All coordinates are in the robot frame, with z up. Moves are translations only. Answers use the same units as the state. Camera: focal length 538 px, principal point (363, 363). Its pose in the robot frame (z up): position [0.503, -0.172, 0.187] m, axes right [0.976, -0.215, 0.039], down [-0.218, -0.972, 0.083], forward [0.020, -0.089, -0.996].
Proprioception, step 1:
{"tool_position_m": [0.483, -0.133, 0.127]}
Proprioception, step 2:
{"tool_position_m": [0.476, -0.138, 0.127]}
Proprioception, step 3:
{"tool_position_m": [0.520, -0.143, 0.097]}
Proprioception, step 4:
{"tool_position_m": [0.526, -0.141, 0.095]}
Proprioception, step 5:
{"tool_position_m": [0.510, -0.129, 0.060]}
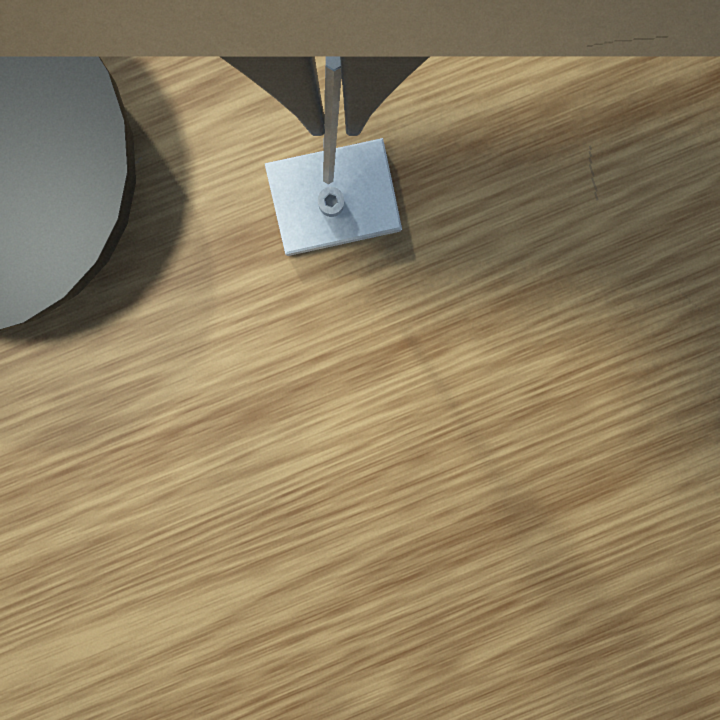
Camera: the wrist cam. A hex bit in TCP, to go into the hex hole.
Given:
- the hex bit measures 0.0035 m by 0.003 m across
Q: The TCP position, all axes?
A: [0.510, -0.129, 0.060]

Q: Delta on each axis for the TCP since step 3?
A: [-0.010, 0.014, -0.037]
